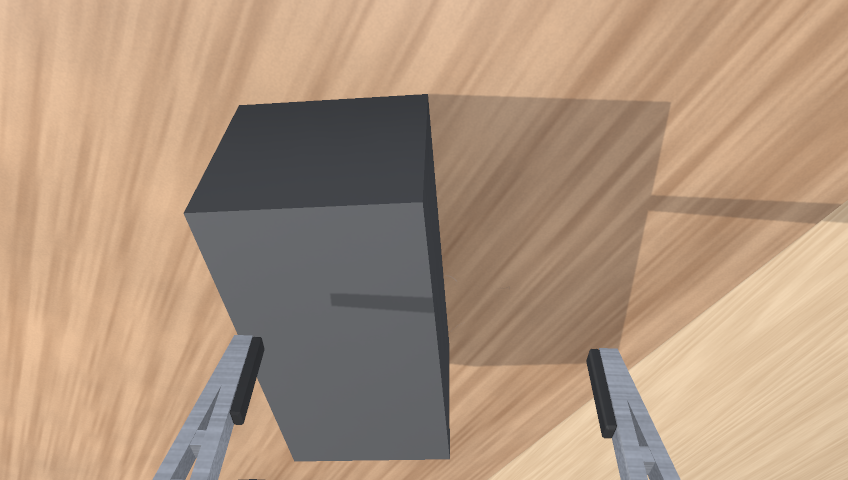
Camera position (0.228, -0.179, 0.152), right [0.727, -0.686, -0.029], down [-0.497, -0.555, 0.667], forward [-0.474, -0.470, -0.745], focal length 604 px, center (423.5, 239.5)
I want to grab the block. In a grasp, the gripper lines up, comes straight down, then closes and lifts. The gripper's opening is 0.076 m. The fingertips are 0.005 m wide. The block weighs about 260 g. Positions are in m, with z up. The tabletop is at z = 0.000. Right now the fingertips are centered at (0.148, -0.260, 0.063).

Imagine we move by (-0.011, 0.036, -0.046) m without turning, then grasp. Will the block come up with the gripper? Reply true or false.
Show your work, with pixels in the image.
Open fingertips: (169, 163) and (448, 172)
Their height above the table: 0.018 m
Way in: clear.
The fingers overlap it by 0.031 m from their tips.
Width at the pads: 0.054 m
Once gripped, the pads press on it about 10° from head-on.
Weight: about 260 g
Center of mass: (353, 298), 0.045 m horizontally from the middle of where it's gripped
The pads can hold that.
Answer: true
